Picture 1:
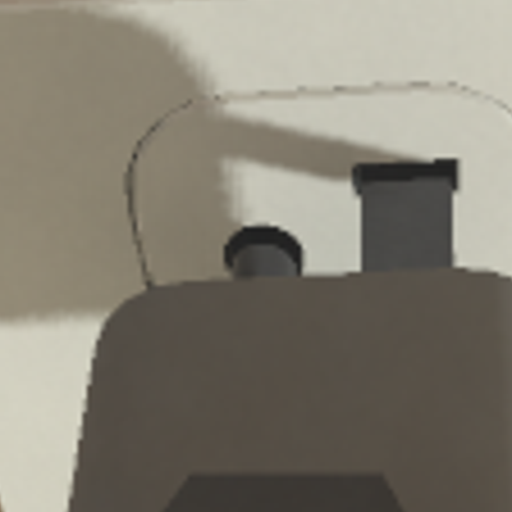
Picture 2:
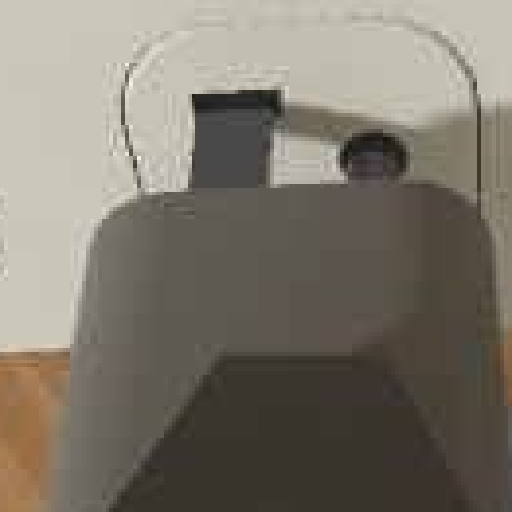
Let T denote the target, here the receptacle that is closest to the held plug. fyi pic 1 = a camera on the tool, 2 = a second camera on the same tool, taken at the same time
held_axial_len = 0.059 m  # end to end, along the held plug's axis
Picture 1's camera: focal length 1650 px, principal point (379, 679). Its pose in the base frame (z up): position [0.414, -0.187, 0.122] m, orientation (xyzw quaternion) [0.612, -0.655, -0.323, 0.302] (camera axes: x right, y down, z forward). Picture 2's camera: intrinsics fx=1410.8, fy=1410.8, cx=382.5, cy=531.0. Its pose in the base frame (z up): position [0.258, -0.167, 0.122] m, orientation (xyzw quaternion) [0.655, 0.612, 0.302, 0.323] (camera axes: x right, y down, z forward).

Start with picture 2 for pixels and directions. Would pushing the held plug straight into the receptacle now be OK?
Yes. It's lined up and straight, so guide it straight in.
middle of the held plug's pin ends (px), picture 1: (342, 261)
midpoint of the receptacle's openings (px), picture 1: (342, 253)
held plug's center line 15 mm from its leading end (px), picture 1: (338, 399)
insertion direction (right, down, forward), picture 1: [0.00, -0.79, 0.61]
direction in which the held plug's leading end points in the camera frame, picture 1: [0.01, -0.79, 0.61]
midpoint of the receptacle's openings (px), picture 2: (306, 163)
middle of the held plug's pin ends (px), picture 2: (305, 173)
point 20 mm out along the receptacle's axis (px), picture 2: (298, 325)
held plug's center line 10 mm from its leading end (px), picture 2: (302, 250)
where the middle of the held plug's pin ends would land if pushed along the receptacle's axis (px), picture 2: (305, 165)
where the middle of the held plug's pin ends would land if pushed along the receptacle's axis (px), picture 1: (342, 251)
